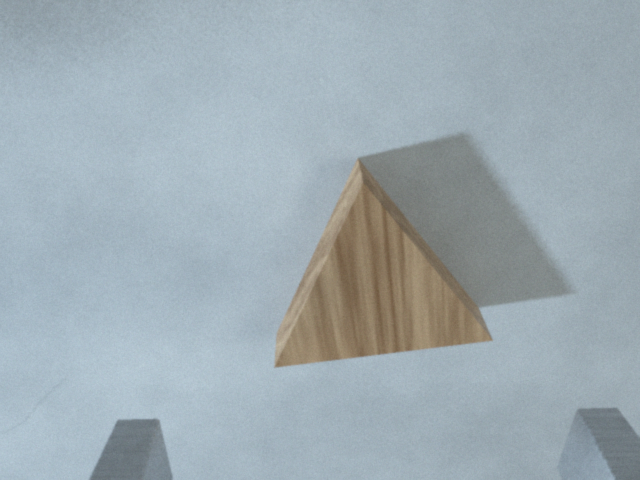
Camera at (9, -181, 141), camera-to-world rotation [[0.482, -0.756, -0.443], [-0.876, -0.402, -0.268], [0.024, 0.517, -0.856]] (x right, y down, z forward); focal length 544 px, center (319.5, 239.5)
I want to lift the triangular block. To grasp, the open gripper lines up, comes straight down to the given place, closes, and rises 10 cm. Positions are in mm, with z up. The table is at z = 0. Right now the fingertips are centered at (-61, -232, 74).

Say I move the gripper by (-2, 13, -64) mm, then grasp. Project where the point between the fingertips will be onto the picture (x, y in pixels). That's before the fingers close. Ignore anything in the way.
(301, 246)

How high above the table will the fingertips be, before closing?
10 mm

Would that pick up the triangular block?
No.
